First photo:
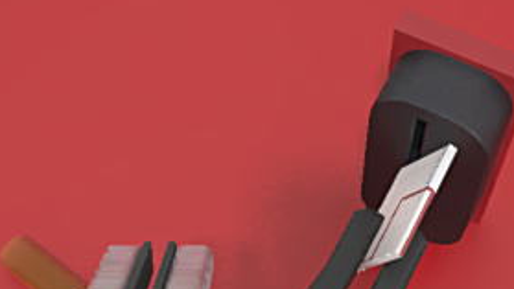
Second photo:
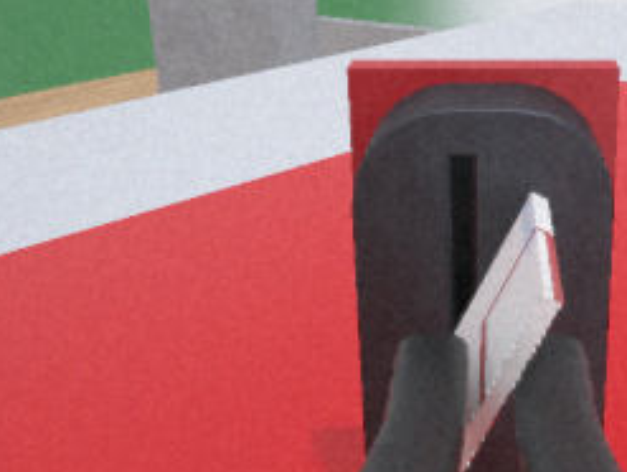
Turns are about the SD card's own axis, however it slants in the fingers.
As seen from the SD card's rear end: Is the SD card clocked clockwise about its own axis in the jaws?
yes
